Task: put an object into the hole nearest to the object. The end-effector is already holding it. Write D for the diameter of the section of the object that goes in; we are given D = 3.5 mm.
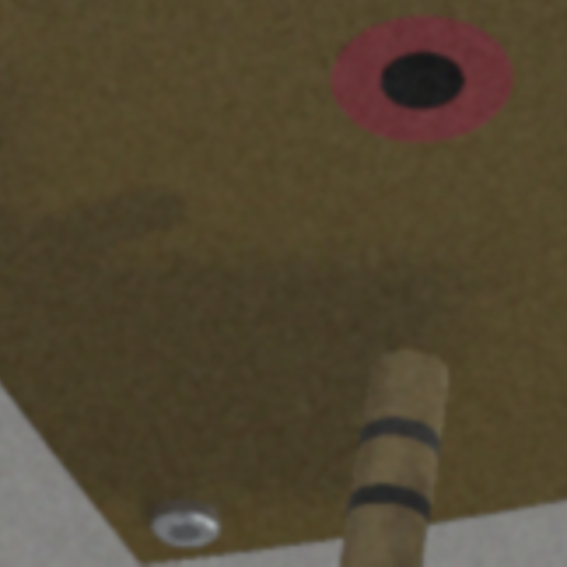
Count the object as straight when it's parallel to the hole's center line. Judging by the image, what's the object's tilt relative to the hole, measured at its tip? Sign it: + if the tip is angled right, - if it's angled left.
7°
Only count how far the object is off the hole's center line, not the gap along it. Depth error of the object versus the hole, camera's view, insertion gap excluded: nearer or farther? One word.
farther
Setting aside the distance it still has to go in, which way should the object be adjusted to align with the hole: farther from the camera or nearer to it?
Nearer
